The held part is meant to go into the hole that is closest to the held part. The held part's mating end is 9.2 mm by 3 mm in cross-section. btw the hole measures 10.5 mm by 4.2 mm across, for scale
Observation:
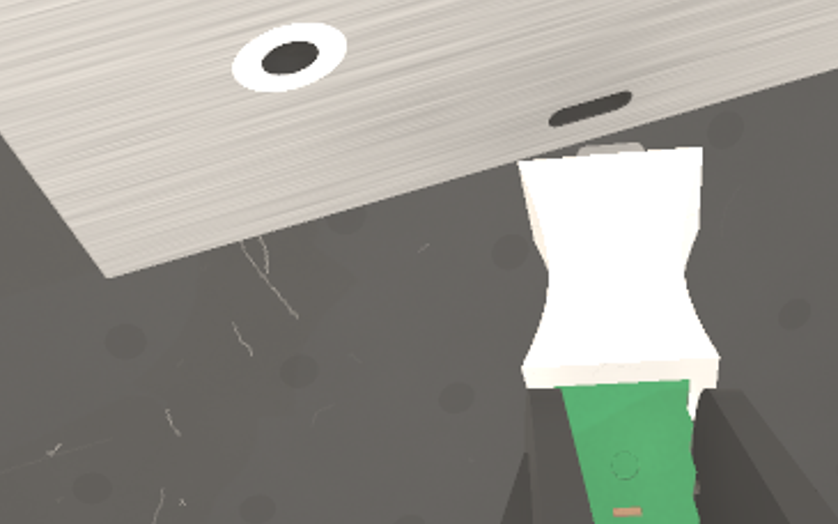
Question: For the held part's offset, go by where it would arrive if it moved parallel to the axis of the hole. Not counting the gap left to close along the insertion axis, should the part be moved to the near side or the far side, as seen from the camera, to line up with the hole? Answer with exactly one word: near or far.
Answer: far

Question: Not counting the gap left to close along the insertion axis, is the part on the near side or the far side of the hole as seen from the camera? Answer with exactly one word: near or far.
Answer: near

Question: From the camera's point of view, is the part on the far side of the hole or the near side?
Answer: The near side

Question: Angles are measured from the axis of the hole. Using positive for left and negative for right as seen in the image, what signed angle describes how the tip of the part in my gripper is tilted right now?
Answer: -16°

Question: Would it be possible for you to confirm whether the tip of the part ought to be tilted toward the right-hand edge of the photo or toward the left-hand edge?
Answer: It ought to be tilted toward the left-hand edge.

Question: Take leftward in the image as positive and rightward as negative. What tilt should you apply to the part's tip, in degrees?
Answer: 16°

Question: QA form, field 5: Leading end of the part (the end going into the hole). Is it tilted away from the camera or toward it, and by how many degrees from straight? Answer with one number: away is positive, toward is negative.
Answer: 10°

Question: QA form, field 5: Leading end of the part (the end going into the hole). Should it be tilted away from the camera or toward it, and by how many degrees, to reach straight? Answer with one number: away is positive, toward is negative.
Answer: -10°

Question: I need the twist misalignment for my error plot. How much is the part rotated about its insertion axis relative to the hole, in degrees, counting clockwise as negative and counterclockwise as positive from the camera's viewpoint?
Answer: 9°

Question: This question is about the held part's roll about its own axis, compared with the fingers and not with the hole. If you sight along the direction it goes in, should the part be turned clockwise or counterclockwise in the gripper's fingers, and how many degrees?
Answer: Clockwise, 9 degrees

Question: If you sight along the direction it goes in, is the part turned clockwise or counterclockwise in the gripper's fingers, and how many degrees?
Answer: Counterclockwise, 9 degrees
